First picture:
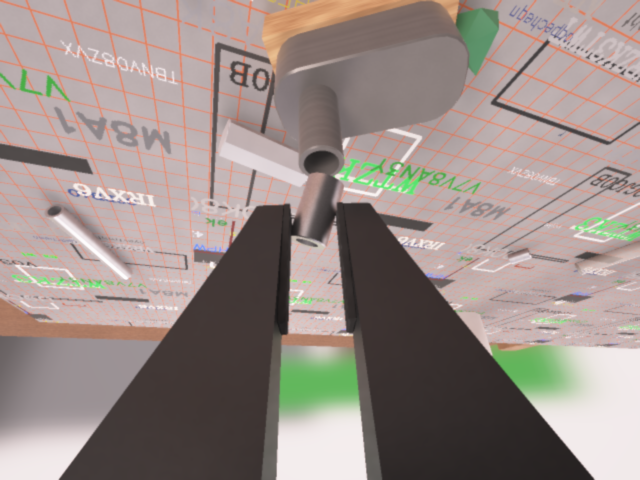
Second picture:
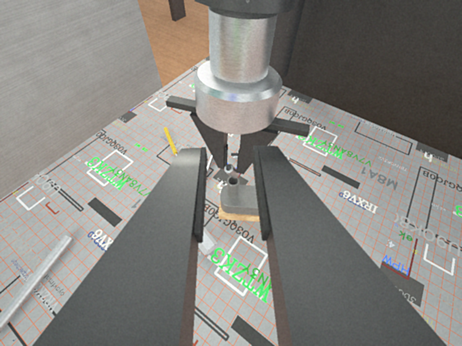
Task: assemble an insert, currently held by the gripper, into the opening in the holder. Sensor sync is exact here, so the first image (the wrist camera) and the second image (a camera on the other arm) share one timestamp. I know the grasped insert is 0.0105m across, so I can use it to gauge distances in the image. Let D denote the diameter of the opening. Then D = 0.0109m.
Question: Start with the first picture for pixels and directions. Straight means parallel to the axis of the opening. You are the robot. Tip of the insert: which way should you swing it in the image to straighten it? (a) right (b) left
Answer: b
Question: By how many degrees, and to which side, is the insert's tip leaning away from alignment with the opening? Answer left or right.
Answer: 19 degrees, right
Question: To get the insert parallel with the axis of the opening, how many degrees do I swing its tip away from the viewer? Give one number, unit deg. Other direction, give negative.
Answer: +16
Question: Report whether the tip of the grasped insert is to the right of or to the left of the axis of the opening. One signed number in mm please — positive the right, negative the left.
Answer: +1.0
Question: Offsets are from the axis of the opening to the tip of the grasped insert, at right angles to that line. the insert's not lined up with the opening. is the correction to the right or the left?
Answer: to the left
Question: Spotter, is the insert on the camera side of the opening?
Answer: Yes
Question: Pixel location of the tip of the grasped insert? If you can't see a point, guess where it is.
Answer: [326, 182]
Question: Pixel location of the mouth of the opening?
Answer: [321, 164]
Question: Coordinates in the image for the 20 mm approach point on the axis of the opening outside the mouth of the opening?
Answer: [324, 218]
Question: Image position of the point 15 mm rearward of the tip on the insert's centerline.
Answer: [310, 232]
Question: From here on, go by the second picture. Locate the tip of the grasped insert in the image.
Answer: [234, 174]
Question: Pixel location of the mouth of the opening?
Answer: [233, 180]
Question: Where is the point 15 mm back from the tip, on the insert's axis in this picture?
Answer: [229, 169]
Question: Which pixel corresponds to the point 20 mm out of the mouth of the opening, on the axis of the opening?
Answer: [233, 171]
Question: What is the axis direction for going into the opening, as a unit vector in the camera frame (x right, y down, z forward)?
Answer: [-0.02, 0.55, 0.84]
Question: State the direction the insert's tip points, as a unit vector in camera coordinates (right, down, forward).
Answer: [0.37, 0.34, 0.86]
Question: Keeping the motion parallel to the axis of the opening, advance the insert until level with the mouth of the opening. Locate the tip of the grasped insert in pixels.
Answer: [234, 178]
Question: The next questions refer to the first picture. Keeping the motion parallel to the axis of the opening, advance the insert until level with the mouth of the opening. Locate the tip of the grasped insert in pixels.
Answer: [324, 156]
